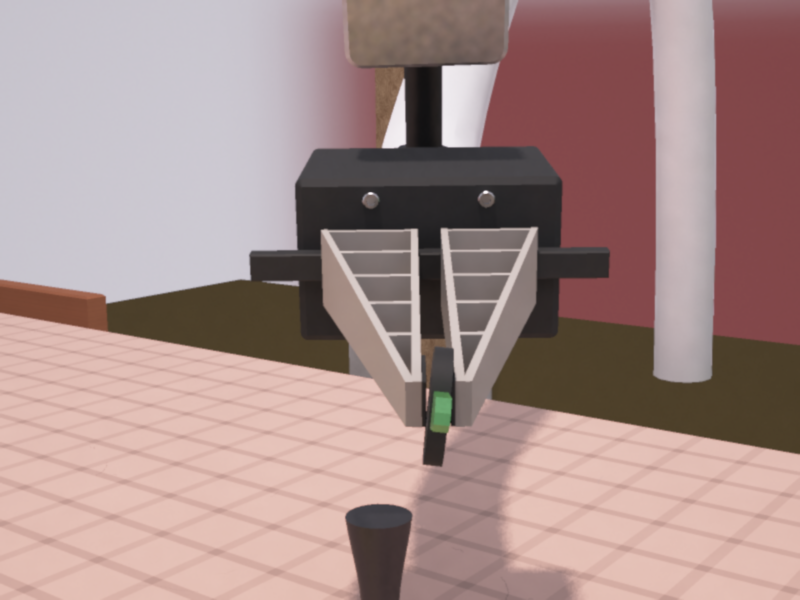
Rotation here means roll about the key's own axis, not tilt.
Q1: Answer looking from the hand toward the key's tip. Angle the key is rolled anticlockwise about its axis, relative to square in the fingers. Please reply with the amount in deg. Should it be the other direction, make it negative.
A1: +7
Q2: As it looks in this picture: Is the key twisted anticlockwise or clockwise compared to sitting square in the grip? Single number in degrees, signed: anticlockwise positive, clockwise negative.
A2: -7
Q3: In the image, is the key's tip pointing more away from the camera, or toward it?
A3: toward
